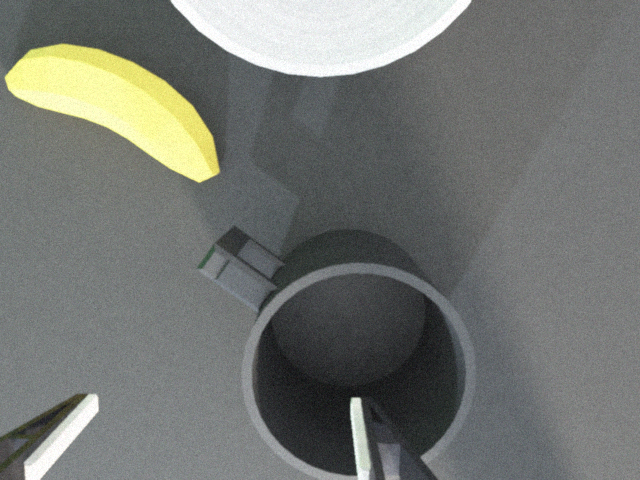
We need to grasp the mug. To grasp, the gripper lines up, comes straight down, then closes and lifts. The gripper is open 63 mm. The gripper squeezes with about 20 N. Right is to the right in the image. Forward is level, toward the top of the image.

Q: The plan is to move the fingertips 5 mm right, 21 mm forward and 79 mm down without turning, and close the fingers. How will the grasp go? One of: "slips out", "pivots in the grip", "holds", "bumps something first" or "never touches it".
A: bumps something first
